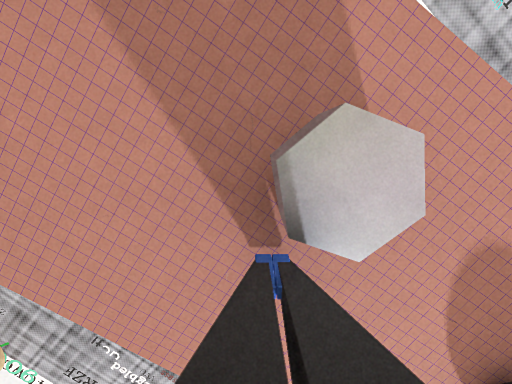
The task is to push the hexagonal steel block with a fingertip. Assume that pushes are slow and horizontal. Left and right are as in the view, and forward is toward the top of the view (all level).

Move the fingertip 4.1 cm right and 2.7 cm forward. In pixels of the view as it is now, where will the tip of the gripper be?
[343, 215]

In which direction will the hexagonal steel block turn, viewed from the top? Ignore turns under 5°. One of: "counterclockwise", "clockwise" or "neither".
counterclockwise

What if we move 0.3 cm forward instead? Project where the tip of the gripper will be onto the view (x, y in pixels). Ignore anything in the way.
[271, 254]

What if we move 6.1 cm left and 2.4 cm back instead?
[172, 294]
